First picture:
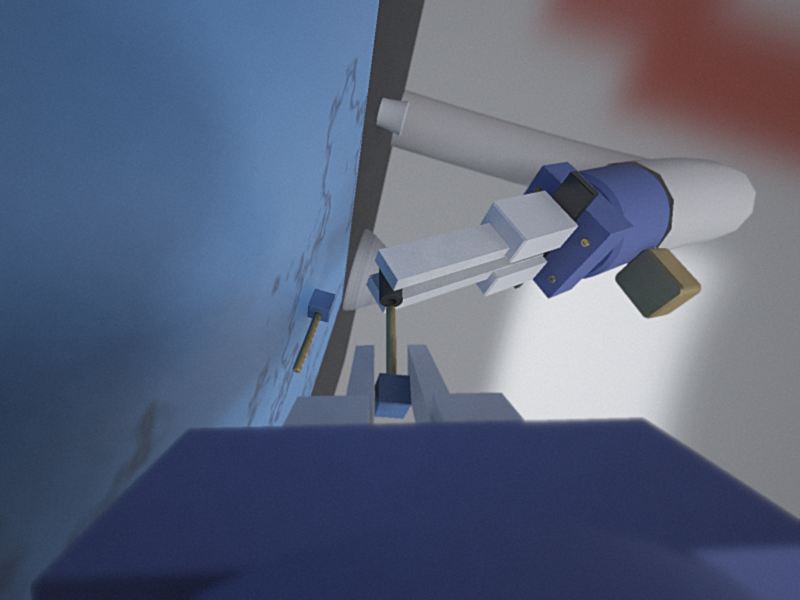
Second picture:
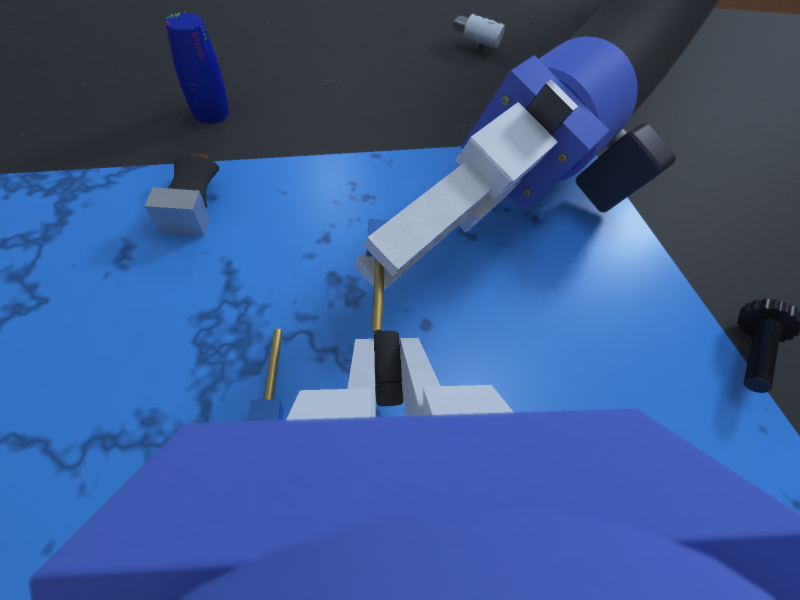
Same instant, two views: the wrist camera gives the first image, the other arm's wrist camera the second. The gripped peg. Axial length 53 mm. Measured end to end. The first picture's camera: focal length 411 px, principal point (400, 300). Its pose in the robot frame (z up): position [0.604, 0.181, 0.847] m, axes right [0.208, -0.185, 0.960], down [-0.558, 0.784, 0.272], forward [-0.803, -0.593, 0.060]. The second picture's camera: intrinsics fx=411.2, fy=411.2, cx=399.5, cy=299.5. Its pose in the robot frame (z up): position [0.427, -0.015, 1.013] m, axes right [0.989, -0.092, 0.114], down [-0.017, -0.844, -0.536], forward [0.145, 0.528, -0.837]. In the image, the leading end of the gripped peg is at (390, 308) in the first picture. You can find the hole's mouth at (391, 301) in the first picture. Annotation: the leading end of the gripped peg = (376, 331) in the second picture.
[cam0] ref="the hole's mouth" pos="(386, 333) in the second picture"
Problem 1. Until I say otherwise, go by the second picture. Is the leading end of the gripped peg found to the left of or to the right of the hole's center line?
Left

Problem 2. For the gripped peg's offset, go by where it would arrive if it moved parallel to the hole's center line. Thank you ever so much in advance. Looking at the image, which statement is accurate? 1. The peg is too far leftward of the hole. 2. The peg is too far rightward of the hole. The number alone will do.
1

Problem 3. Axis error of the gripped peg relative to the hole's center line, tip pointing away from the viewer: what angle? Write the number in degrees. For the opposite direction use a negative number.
-2
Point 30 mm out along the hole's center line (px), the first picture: (392, 359)
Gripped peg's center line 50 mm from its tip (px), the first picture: (392, 404)
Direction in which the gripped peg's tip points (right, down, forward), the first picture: [-0.02, -0.77, 0.64]
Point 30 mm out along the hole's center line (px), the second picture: (382, 270)
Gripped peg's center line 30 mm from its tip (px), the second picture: (379, 269)
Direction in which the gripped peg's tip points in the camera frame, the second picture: [-0.03, 0.93, -0.37]
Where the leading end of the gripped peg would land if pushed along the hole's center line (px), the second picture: (376, 333)
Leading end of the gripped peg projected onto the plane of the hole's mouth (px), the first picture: (390, 306)
